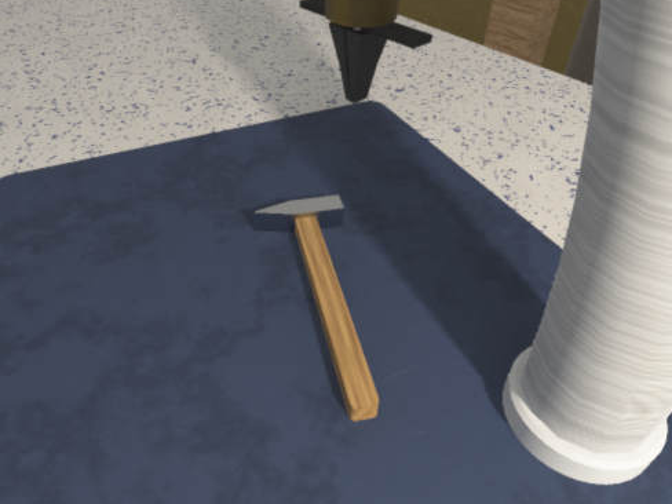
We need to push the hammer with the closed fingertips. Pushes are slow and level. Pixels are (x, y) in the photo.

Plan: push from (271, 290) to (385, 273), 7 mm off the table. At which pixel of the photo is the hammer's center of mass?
(309, 225)

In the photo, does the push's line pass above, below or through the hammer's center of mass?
Below it

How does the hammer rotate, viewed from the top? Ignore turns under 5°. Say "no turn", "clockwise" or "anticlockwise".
anticlockwise
